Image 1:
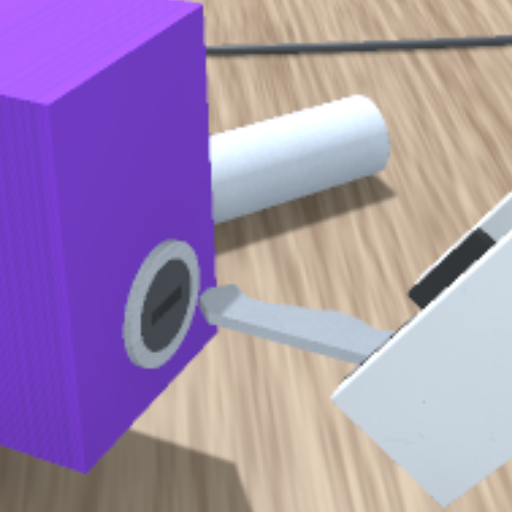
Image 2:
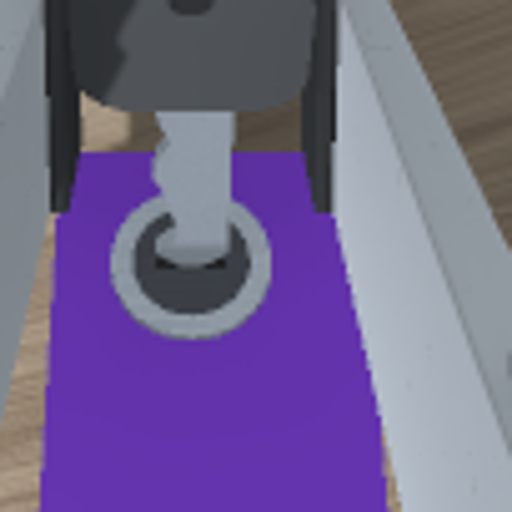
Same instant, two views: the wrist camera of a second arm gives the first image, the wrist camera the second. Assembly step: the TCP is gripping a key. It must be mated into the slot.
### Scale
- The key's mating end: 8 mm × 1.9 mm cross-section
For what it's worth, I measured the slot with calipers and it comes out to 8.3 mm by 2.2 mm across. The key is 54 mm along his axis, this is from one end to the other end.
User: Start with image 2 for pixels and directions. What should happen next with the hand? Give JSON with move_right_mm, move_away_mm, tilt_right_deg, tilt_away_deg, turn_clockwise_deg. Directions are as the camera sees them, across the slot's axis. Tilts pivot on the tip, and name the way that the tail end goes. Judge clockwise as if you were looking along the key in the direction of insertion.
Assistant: {"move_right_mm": 0.0, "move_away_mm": 3.0, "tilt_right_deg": 0, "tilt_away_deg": 0, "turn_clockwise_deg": 0}
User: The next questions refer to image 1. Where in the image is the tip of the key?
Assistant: (203, 298)
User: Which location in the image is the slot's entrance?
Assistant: (166, 304)
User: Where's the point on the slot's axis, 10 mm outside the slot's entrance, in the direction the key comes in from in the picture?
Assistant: (226, 321)
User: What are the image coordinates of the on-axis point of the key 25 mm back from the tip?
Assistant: (362, 340)
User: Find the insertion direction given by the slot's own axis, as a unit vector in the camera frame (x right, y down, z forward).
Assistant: [-0.91, -0.17, 0.39]
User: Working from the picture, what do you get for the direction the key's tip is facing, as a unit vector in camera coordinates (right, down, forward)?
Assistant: [-0.91, -0.17, 0.39]
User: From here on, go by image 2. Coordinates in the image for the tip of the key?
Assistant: (191, 258)
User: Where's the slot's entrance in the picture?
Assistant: (191, 260)
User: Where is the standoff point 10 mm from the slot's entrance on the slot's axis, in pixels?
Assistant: (191, 219)
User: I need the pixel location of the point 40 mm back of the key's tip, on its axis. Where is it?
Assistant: (191, 53)
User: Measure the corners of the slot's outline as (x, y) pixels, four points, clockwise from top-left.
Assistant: (156, 252), (226, 252), (226, 269), (155, 269)
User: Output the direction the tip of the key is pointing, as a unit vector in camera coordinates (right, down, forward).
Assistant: [0.02, 0.56, 0.83]
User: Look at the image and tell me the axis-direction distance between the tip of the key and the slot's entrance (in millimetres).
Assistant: 6 mm
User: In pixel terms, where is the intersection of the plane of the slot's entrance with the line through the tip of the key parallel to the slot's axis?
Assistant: (191, 283)
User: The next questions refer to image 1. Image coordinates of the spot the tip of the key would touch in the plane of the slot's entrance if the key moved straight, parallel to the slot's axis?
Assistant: (165, 287)
